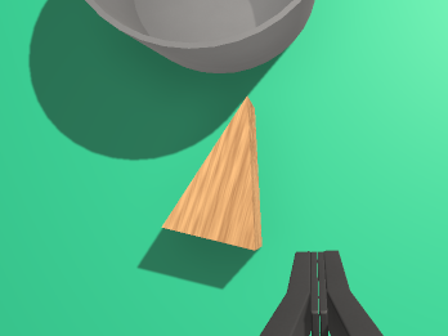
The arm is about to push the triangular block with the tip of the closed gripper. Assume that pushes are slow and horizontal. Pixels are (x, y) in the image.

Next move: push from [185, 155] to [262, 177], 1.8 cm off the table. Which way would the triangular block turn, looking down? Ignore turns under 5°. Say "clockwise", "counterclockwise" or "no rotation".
clockwise

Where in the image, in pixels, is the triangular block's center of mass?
[227, 190]

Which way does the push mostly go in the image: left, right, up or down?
right
